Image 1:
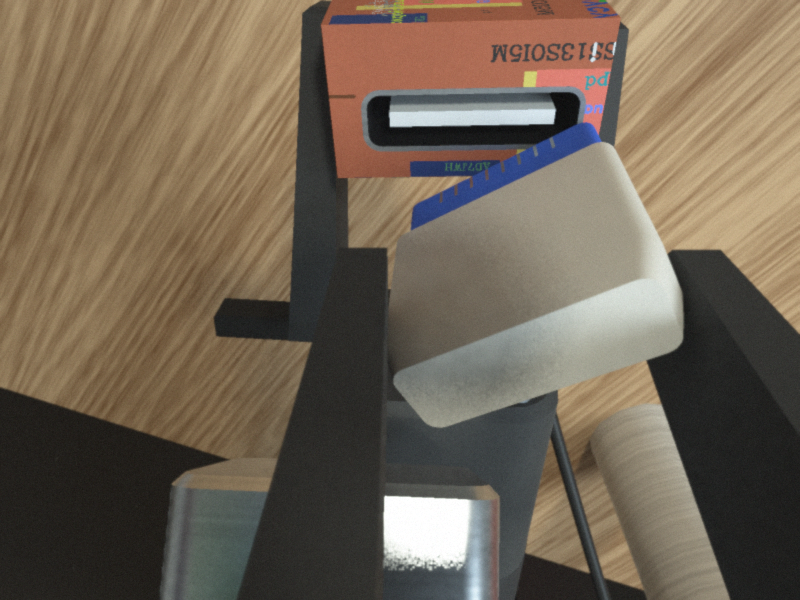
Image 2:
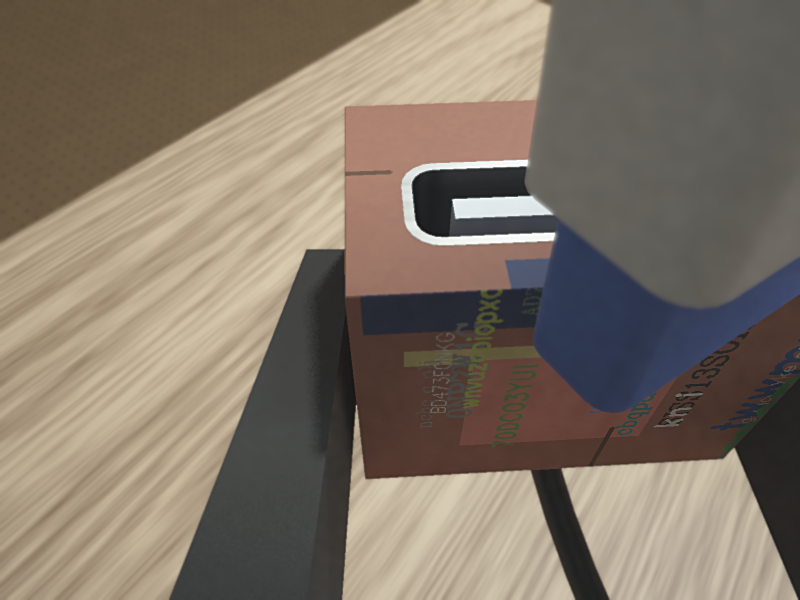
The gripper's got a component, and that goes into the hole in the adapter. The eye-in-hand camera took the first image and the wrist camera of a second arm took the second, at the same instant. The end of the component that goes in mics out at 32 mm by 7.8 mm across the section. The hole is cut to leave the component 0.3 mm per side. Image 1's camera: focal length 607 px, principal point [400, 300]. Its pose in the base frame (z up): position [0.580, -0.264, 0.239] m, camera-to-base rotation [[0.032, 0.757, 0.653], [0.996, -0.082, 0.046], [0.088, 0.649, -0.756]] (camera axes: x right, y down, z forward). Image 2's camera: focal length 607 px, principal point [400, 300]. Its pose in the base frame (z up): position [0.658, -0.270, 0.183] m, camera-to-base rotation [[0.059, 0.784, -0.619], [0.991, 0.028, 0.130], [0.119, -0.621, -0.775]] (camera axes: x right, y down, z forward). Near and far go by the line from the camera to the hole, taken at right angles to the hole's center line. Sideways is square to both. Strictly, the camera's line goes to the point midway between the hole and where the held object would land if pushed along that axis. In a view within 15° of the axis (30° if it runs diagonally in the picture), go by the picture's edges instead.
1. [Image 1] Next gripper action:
Swing the component's back end 2.2° to the far side, pivoting on its leading end. Twist it 29.3° clockwise, as seen from its back end. Shift the component 3.3 mm left and 11.4 mm to the near side. Then slide it straight in.

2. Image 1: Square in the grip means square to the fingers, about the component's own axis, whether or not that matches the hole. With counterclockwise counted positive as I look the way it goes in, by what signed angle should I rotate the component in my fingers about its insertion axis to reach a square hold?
-31.3°

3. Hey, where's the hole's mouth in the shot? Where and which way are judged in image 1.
[471, 120]

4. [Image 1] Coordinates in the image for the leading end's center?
[504, 184]

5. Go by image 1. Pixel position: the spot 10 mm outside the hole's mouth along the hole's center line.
[476, 149]

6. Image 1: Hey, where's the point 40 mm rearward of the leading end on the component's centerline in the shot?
[529, 350]

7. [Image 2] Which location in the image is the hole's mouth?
[606, 195]

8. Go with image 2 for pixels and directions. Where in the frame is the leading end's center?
[729, 274]

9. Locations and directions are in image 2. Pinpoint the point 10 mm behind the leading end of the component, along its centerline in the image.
[793, 158]

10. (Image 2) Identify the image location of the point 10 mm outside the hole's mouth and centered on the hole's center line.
[643, 87]

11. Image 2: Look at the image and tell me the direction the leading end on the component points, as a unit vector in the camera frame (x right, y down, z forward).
[0.04, 0.65, 0.76]

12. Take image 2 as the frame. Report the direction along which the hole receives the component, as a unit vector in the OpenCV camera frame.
[0.00, 0.63, 0.78]

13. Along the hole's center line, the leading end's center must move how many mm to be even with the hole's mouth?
1.4 mm

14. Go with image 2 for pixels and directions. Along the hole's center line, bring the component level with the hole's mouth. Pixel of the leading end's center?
[721, 287]

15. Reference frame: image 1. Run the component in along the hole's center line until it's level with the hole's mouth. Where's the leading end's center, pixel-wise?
[503, 179]

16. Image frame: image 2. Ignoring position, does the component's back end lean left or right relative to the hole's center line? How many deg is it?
left, 2.7°

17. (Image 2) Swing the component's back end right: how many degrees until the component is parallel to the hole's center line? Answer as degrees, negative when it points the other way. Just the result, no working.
2.7
